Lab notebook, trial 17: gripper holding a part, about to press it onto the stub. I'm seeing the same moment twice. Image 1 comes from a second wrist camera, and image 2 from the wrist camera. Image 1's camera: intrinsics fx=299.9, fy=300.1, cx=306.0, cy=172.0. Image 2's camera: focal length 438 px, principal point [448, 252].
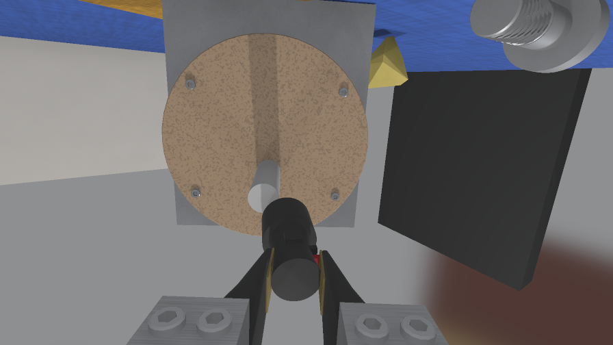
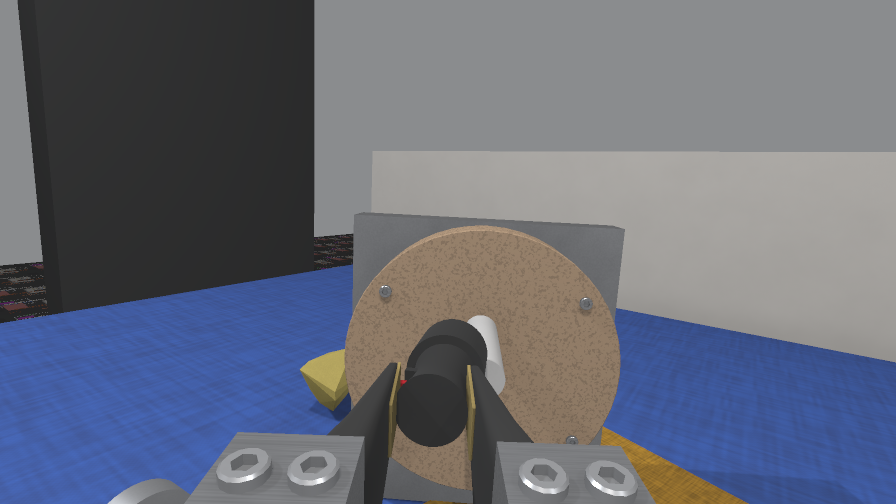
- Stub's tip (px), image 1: [263, 198]
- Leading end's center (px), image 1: [285, 219]
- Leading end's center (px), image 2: [453, 352]
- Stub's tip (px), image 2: [483, 379]
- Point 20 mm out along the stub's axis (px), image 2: [485, 409]
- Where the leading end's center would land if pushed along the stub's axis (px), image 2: [453, 350]
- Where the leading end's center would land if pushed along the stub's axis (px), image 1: [285, 217]
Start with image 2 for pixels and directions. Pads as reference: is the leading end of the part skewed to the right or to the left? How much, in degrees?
Right, 8 degrees
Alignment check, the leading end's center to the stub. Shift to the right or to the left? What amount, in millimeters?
Right, 10 mm
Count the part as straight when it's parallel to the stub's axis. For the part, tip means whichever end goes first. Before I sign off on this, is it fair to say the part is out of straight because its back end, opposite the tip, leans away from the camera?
No
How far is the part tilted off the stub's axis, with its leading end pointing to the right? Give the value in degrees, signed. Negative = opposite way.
5
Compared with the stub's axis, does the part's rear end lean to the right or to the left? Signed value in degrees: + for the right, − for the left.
-5
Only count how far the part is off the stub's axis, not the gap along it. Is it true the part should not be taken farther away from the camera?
No
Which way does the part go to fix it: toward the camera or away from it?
Away from the camera, 10 mm.
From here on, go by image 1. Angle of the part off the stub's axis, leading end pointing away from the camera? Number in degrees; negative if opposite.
-4
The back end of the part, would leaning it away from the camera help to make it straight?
No
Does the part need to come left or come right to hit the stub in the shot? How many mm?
Left, 11 mm
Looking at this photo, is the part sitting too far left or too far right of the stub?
It's sitting too far right.
